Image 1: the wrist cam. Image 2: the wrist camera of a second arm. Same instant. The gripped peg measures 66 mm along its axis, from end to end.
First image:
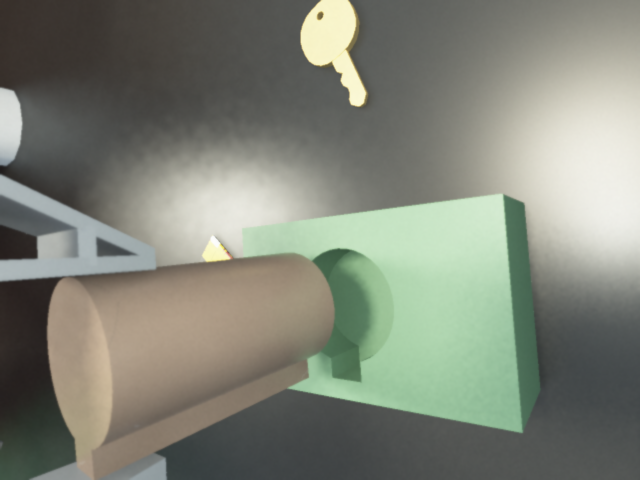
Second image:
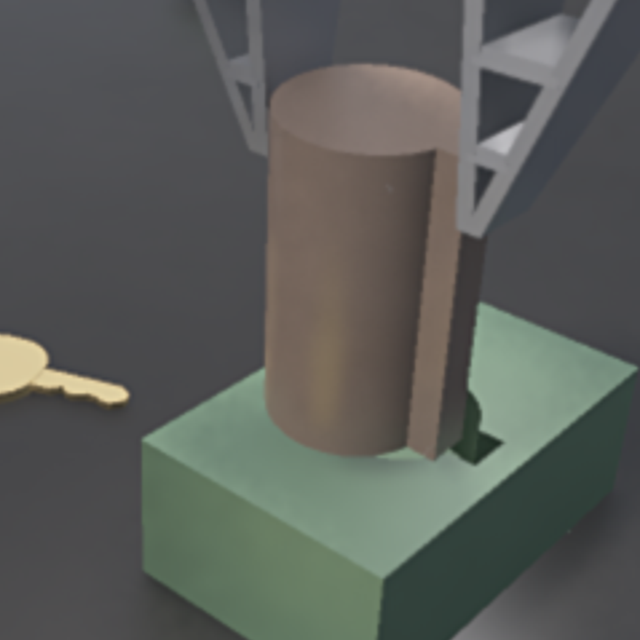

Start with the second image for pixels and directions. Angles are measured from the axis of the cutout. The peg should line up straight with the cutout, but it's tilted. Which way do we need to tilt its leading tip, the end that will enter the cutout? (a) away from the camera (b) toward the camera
b

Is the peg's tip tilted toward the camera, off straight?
No.

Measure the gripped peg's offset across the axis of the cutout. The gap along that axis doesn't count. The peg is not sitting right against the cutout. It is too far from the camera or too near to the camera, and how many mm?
Too near to the camera, by 11.3 mm.

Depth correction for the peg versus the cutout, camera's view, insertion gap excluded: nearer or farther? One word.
farther

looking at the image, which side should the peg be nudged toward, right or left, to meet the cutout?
right
